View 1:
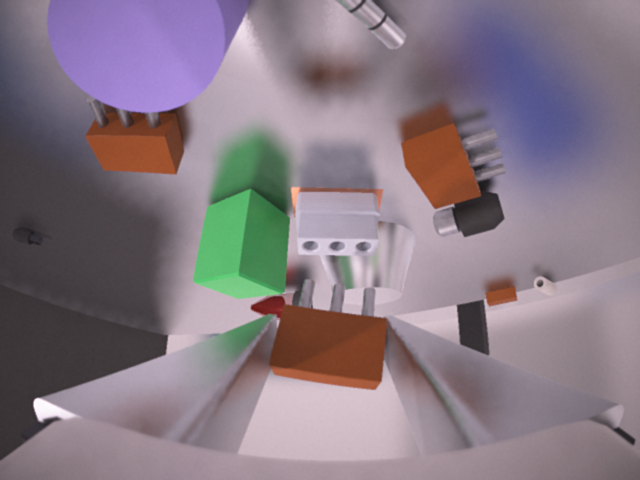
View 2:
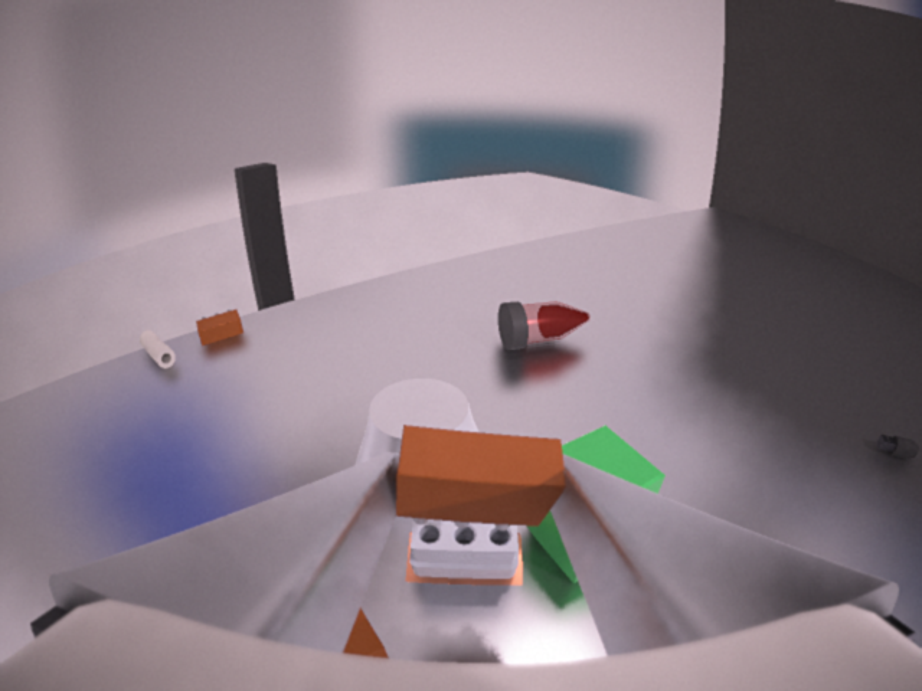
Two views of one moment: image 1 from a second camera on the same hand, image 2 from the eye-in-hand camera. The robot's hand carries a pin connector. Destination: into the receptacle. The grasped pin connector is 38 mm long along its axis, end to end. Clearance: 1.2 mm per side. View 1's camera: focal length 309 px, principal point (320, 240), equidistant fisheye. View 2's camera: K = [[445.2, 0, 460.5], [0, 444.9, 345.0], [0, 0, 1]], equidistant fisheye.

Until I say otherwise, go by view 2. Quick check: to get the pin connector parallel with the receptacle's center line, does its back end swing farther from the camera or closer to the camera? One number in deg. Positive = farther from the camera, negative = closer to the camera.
0

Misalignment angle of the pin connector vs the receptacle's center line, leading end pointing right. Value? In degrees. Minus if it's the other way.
-8

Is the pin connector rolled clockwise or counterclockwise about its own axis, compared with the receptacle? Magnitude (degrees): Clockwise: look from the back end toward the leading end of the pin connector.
0°

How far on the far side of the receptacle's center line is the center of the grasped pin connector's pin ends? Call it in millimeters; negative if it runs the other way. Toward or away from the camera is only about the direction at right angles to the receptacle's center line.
-4.6

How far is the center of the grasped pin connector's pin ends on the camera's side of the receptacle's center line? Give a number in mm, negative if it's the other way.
4.6

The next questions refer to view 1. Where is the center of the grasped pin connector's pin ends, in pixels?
(339, 286)

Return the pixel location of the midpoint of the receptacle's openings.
(337, 247)

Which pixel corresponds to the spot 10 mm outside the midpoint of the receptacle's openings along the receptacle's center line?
(337, 265)

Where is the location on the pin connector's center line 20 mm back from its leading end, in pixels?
(332, 332)

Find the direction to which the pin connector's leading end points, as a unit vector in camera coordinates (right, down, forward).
[0.17, -0.76, 0.63]

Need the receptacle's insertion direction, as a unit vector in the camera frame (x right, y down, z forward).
[0.03, -0.77, 0.64]

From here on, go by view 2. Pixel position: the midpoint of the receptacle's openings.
(464, 534)

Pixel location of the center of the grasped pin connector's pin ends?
(461, 520)

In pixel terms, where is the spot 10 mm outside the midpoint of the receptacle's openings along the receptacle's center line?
(464, 523)

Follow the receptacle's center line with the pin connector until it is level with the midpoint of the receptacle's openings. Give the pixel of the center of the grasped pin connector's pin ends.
(462, 547)

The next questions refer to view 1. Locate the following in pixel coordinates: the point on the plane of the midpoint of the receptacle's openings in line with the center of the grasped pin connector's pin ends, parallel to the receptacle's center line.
(339, 240)

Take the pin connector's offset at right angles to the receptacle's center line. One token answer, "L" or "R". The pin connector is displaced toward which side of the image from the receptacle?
R

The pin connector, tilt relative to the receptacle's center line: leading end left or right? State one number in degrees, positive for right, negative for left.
8

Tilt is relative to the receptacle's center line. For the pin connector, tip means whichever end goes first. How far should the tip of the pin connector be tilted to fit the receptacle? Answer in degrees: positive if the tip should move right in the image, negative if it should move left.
-8°
